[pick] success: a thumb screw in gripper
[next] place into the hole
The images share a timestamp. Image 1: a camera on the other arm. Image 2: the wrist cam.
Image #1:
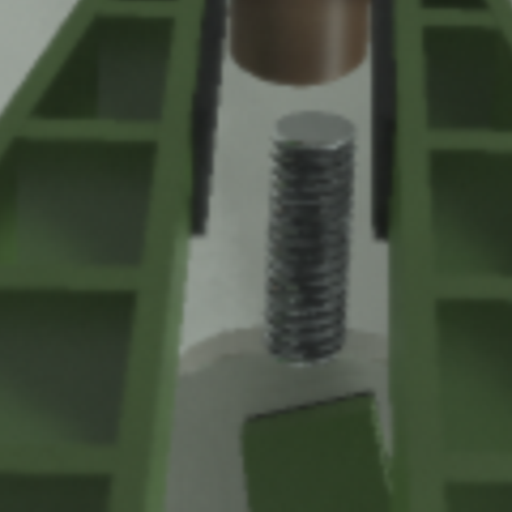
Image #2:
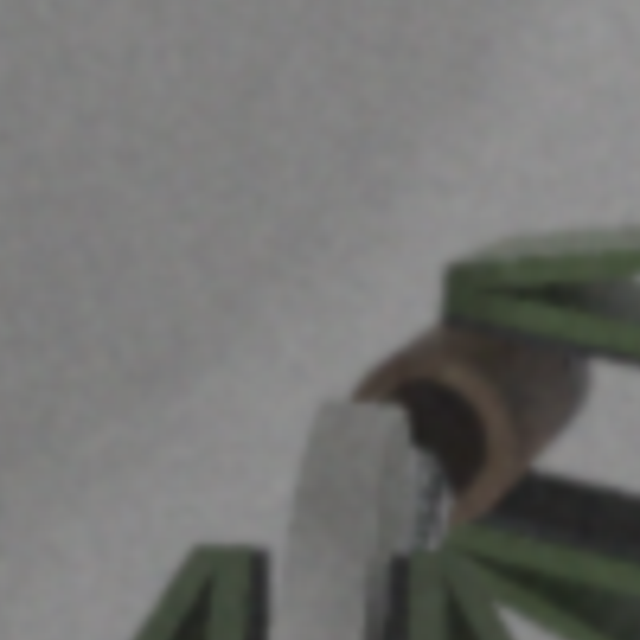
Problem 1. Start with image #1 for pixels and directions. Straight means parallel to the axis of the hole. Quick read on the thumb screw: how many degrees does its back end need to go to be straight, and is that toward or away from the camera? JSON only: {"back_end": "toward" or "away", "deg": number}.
{"back_end": "away", "deg": 11}
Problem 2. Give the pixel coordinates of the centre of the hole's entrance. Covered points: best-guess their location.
(297, 49)
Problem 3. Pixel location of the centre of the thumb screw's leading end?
(314, 126)
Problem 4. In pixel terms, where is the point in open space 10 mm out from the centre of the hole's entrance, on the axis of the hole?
(293, 145)
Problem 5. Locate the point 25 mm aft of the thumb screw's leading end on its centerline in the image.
(302, 386)
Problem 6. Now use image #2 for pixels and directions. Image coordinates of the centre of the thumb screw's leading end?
(395, 496)
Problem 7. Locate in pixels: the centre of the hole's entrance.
(425, 440)
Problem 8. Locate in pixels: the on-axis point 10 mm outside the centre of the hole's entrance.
(381, 477)
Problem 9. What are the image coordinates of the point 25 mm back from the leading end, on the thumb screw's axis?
(347, 619)
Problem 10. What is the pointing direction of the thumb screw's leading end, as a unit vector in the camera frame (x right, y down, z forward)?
[0.10, -0.12, 0.99]
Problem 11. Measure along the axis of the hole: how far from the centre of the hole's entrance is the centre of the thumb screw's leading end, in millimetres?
7.7 mm
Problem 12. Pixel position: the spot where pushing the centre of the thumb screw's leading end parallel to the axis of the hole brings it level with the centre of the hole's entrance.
(429, 467)
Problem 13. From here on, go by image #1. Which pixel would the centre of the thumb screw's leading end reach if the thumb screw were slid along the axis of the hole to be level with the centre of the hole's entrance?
(318, 53)
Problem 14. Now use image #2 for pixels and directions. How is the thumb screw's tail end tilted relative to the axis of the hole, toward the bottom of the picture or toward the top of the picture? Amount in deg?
Down, 1°
